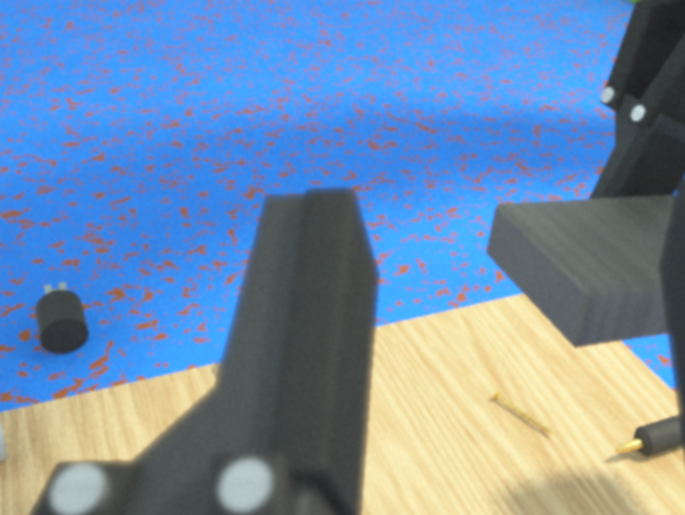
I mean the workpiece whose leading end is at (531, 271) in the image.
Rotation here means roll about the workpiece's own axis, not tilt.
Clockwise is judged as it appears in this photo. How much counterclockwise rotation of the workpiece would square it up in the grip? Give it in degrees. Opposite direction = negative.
1
